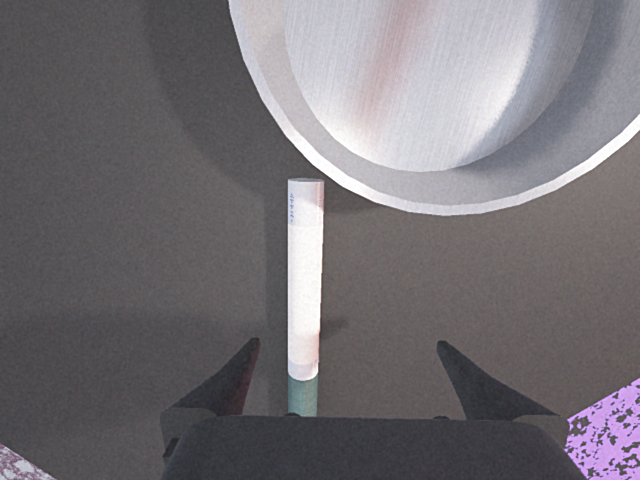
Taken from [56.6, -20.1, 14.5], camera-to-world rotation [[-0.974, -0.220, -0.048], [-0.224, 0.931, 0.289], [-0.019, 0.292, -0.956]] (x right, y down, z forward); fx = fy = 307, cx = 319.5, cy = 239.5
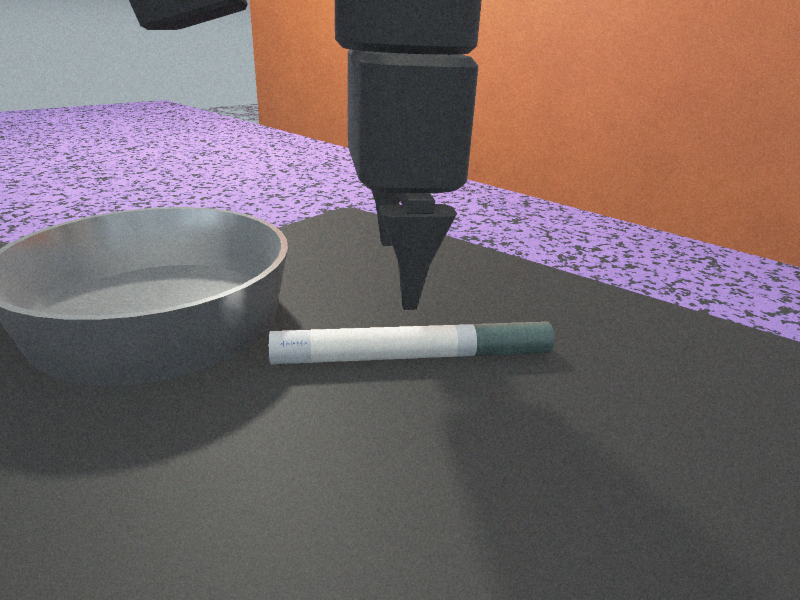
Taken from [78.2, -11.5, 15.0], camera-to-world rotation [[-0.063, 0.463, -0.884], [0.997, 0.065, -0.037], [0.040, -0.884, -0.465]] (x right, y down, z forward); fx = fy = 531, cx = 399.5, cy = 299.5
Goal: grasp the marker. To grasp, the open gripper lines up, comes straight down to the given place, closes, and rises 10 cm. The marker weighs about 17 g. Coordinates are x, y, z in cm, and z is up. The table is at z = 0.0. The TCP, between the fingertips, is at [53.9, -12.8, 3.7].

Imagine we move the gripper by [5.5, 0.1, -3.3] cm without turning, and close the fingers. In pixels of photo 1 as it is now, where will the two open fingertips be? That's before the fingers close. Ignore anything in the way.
[167, 282] and [308, 284]

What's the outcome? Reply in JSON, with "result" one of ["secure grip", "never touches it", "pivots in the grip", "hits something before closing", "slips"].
{"result": "hits something before closing"}

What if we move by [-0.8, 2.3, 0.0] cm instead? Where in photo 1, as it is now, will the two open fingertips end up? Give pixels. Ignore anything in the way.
[269, 390] and [436, 393]

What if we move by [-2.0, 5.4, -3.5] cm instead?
[291, 392] and [418, 394]

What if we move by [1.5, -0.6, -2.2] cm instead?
[239, 296] and [393, 299]

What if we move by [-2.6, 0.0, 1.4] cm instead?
[321, 379] and [516, 383]

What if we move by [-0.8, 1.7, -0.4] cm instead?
[274, 373] and [438, 376]
